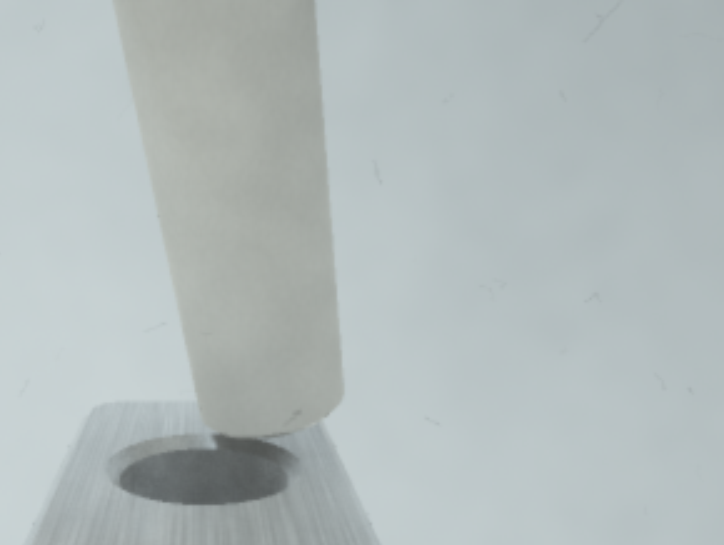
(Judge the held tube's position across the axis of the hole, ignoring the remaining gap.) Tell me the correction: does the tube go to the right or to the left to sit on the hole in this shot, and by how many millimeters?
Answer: To the left, 9.0 millimeters
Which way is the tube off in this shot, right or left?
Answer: It's off to the right.
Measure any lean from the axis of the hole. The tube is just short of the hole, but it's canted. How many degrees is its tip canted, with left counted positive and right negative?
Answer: -11°
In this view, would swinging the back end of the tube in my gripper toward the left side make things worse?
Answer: Yes
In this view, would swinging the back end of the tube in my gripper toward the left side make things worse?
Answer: Yes
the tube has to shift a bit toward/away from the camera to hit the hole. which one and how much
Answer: toward, 11.5 mm
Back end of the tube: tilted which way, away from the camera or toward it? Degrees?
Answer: Toward the camera, 9°
